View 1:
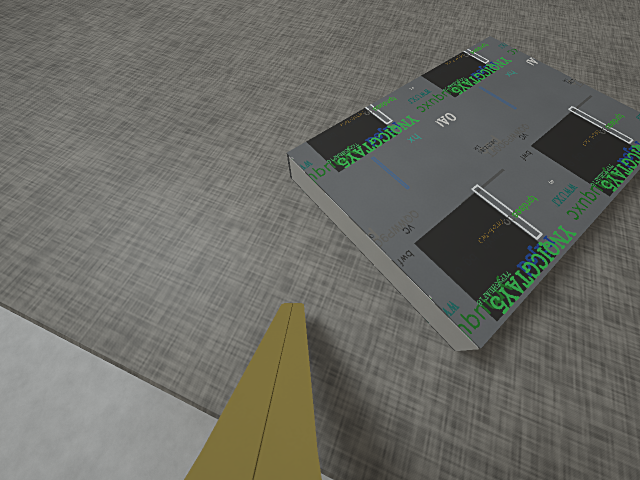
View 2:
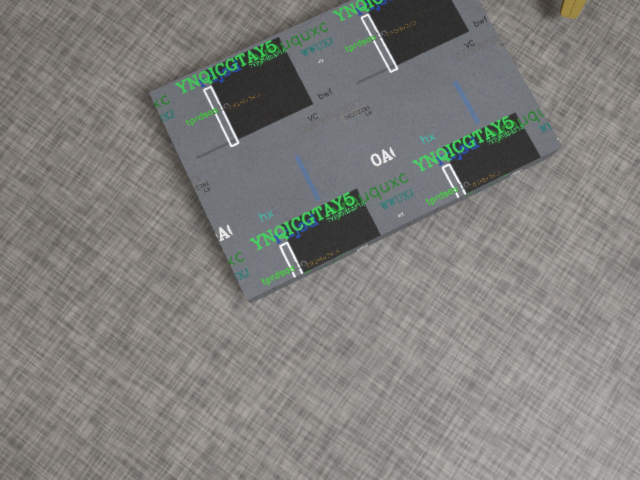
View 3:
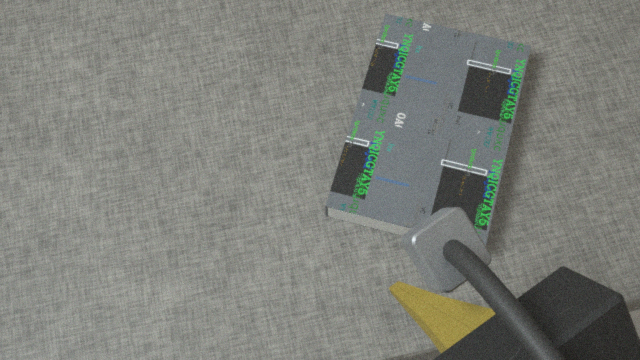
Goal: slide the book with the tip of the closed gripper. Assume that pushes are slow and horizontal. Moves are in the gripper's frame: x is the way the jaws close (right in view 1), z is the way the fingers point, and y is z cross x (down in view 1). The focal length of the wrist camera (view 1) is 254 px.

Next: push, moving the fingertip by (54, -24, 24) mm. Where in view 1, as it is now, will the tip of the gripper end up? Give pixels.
(406, 236)

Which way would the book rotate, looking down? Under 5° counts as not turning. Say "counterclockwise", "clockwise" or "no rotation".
no rotation

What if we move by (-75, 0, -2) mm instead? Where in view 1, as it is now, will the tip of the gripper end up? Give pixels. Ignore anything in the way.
(113, 309)
